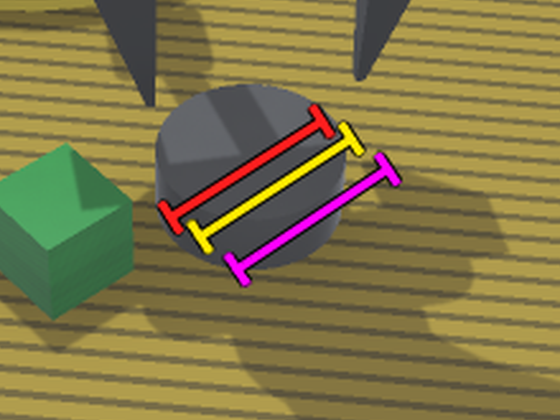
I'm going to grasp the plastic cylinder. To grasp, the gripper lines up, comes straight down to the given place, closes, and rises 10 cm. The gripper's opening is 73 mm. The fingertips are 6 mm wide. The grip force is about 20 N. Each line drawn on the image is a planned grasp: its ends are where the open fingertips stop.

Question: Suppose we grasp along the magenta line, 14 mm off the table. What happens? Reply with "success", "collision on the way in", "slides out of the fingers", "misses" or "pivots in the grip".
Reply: slides out of the fingers
